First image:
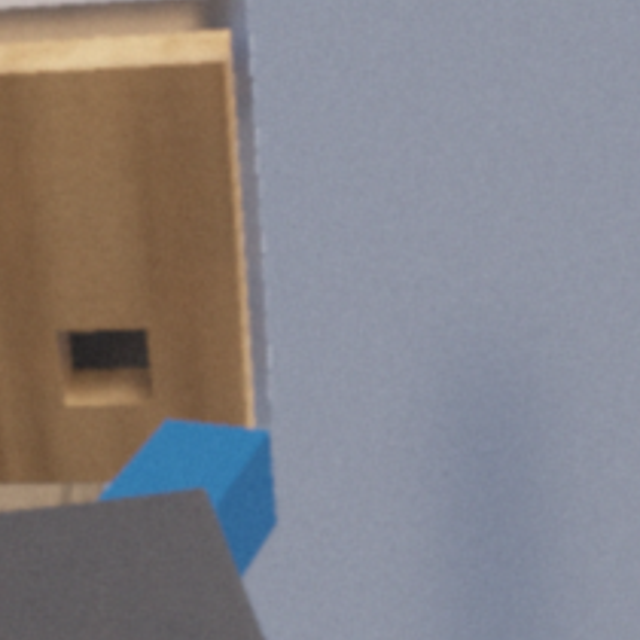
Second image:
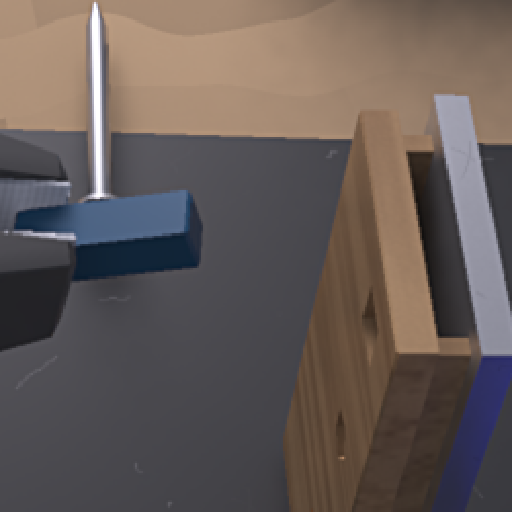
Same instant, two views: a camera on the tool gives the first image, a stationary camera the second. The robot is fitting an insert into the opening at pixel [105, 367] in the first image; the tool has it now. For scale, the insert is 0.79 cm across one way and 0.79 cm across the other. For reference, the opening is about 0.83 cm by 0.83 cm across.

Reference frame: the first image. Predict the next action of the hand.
Swing the insert's rear end 20 degrees to the right and 3 degrees further from the camera, pivoting on its tip. Roll it 3 degrees clockwise, as seen from its rear end. Move the insert 0.0105 m to the left and 0.0100 m further from the camera. Then slide it straight in.
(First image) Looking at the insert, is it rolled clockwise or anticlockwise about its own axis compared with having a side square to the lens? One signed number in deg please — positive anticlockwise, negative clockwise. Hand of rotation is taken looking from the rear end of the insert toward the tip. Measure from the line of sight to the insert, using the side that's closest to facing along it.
+35
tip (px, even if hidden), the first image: (224, 468)
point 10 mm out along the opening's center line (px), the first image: (93, 431)
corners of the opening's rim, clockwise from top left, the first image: (55, 330), (146, 328), (154, 403), (65, 405)
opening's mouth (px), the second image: (369, 325)
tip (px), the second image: (195, 228)
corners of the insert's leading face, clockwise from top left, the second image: (191, 194), (202, 225), (200, 262), (188, 231)
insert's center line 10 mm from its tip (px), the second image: (127, 236)
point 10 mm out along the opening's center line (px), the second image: (301, 325)
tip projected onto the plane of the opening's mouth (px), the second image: (376, 229)
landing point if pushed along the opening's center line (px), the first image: (231, 287)
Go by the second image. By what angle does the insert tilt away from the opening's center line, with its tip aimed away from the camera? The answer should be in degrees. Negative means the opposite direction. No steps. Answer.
-20
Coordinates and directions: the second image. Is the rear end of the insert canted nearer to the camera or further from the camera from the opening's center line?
further
